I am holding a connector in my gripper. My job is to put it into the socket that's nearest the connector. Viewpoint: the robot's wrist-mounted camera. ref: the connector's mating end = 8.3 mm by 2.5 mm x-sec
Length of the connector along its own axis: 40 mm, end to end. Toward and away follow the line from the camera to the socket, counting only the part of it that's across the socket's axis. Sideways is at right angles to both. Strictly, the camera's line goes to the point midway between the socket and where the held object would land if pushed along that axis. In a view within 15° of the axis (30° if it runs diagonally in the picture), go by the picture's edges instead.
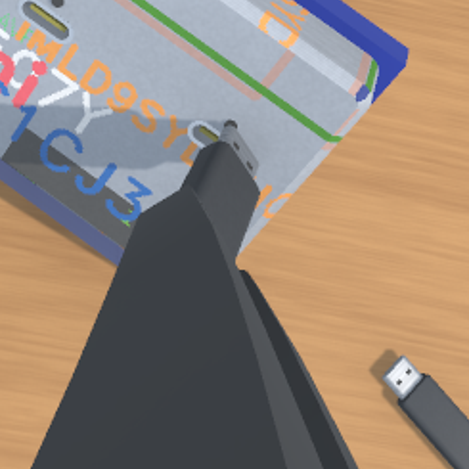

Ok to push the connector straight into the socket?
No. Twist the connector 23.6 degrees counterclockwise, as seen from its rear end. Move the connector 3.6 mm left and 2.1 mm farther from the camera. Then guide it straight in.
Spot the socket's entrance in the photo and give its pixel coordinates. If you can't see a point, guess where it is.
x=216, y=144
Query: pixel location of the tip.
x=241, y=147
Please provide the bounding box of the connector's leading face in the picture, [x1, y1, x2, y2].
[222, 124, 259, 170]
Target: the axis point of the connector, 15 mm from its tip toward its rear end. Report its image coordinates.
x=216, y=202
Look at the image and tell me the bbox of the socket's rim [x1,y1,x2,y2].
[192, 124, 240, 163]
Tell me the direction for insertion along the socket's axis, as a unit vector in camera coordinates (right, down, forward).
[0.30, -0.35, 0.89]
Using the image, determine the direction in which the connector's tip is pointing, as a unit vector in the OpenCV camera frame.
[0.30, -0.36, 0.89]
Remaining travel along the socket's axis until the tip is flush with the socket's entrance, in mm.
1.1 mm
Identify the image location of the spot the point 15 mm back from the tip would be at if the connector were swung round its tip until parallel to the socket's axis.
x=216, y=202
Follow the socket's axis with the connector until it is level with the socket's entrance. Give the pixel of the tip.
x=242, y=143
